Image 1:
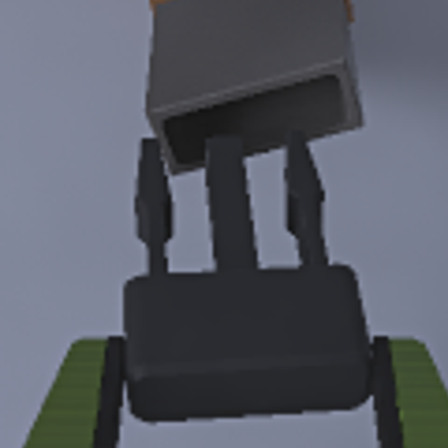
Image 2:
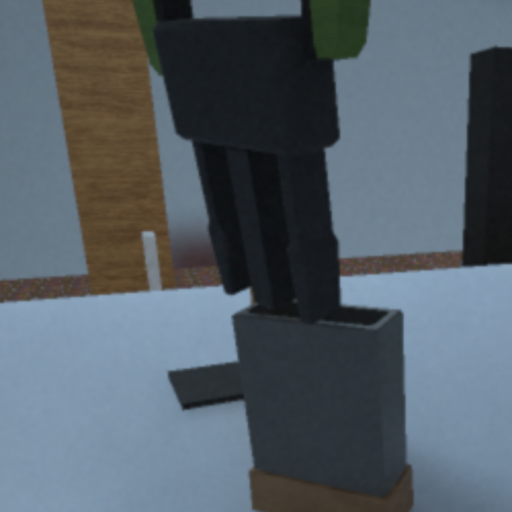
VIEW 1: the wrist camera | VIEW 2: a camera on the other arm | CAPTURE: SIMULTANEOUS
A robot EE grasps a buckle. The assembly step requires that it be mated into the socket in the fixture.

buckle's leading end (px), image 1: (222, 156)
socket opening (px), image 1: (255, 120)
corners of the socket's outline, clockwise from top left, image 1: (158, 119), (337, 71), (351, 121), (177, 167)
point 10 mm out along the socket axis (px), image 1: (256, 158)
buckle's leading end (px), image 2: (280, 299)
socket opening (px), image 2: (316, 311)
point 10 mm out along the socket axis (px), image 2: (312, 257)
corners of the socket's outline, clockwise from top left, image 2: (243, 312), (268, 299), (391, 311), (372, 326)
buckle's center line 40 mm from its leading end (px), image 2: (240, 52)
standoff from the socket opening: 2.6 mm
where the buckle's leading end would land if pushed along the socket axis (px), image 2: (282, 313)
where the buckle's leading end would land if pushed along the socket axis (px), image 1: (222, 146)

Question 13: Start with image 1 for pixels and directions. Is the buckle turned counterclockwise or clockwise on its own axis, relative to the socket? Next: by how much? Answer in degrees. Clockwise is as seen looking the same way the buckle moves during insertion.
clockwise, 17 deg

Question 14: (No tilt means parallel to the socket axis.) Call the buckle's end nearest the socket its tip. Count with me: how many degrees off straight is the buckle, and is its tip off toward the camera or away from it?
7 degrees, toward the camera.

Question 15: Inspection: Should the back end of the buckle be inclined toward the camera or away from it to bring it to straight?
The back end should be inclined 7° toward the camera.

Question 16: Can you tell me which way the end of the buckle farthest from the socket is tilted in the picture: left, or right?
Right

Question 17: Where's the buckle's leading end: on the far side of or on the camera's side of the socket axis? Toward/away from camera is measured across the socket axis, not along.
far side

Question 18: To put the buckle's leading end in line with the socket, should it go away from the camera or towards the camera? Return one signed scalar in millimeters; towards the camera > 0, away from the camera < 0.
4.2

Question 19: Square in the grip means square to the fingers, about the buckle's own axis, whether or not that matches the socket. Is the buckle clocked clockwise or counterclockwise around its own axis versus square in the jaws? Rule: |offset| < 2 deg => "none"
none
